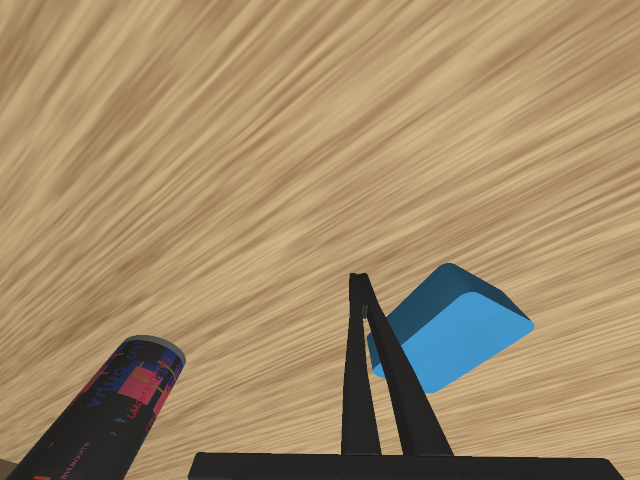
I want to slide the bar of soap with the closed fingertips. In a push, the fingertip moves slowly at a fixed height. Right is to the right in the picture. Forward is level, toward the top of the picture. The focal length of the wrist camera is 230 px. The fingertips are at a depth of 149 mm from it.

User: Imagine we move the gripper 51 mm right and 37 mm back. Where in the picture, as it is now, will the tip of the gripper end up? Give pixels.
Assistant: (423, 320)

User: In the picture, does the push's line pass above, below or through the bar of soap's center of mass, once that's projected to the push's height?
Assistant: Through it

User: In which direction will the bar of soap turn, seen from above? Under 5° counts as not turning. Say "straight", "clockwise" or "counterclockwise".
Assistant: straight

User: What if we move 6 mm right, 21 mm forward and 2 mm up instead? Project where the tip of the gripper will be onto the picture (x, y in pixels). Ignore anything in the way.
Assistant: (370, 254)

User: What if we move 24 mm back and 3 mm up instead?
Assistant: (355, 309)
